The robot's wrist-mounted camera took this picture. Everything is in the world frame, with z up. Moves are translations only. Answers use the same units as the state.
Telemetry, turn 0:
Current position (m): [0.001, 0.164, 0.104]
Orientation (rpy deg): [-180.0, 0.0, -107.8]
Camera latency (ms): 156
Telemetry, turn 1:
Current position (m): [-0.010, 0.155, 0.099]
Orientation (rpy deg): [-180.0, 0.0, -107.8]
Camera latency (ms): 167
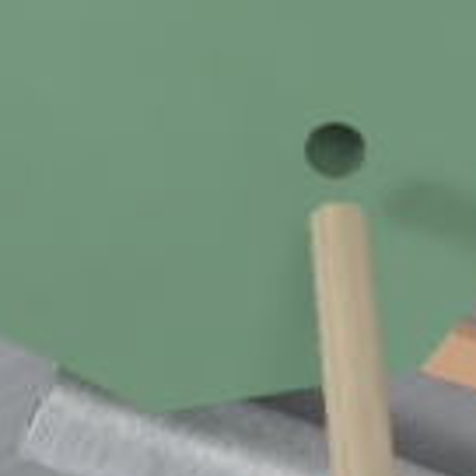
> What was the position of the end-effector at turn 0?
[0.001, 0.164, 0.104]
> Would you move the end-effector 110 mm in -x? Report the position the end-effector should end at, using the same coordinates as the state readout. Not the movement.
[-0.120, 0.155, 0.099]
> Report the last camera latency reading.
167 ms
